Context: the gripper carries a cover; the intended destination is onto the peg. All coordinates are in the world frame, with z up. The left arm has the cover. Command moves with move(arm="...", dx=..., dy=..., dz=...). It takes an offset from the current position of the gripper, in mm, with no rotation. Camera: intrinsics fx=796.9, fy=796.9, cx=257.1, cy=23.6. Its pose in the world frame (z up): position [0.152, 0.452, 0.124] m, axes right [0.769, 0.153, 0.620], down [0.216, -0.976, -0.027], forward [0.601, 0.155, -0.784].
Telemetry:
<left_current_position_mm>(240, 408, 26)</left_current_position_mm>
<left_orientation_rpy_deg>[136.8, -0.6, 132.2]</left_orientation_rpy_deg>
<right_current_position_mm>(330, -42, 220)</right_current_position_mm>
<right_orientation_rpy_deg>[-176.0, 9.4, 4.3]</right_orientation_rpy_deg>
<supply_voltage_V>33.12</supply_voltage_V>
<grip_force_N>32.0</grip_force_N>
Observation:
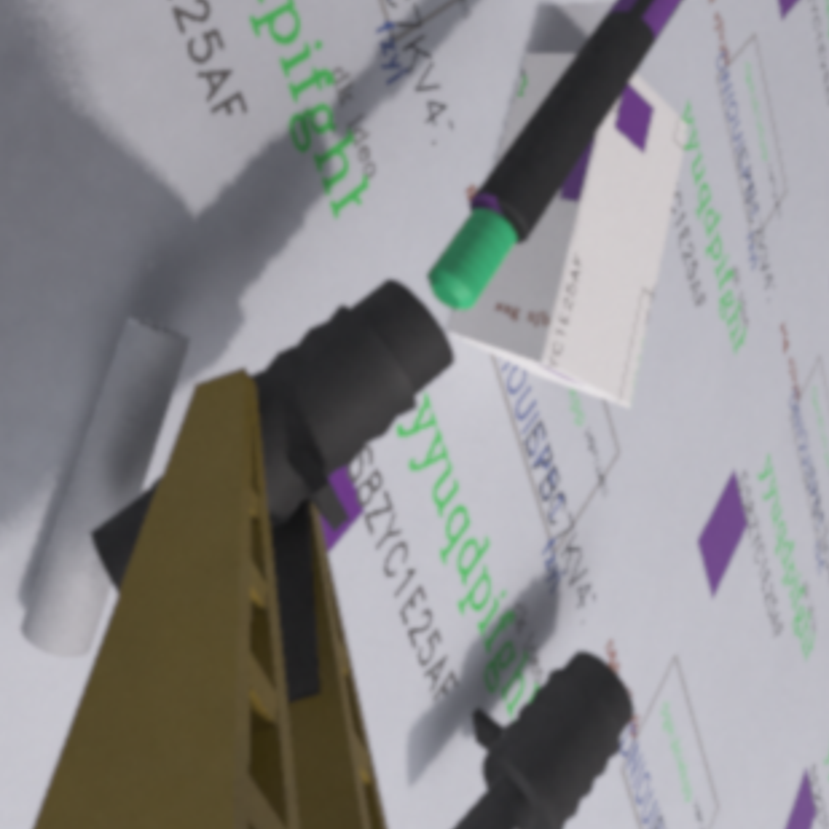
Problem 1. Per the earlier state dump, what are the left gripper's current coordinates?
(240, 408, 26)
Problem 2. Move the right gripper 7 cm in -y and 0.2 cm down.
move(arm="right", dx=0, dy=-70, dz=-2)
